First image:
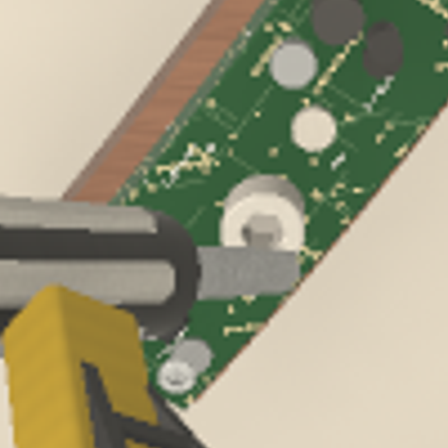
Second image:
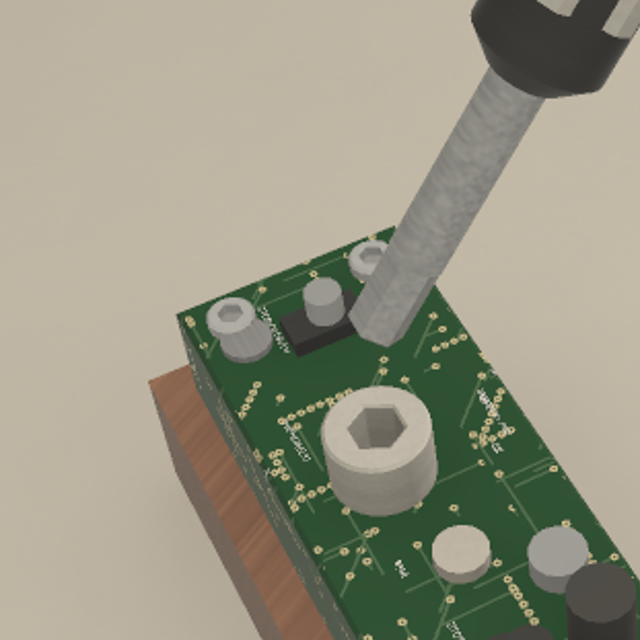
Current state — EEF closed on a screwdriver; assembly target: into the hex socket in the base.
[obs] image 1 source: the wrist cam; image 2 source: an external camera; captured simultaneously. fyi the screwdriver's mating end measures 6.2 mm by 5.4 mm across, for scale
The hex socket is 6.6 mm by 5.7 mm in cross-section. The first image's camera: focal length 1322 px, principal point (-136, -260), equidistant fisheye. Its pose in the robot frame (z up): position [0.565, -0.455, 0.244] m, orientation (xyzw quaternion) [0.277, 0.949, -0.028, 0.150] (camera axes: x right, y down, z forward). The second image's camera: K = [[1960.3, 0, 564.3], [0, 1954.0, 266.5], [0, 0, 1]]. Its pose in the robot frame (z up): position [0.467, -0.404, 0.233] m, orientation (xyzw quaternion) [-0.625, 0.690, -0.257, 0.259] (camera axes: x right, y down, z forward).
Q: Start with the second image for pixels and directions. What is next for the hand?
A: Tilt the screwdriver's back end 32° left and 8° closer to the camera, pivoting on its tip. Shift the screwdriver 1.5 mm left and 4.4 mm farther from the camera. Then push it straight in.

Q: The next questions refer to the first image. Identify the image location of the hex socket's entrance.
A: (263, 234)

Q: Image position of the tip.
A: (281, 269)

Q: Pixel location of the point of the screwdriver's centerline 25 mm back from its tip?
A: (192, 273)

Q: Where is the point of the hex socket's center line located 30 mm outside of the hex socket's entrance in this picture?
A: (258, 325)

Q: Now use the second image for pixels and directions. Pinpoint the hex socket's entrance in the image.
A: (375, 426)

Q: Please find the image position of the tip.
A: (373, 329)

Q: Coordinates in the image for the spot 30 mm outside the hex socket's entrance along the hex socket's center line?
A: (344, 243)

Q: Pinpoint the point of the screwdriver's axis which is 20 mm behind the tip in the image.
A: (460, 180)

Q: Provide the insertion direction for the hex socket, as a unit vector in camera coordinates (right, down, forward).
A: [0.04, 0.68, 0.73]

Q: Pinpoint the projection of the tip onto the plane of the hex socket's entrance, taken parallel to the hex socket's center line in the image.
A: (394, 455)

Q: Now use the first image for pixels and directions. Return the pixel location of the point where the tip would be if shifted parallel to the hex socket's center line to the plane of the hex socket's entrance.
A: (282, 209)

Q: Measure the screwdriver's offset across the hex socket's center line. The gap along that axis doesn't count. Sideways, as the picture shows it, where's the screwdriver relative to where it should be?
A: Too far right

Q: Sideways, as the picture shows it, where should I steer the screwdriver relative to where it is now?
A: Further left
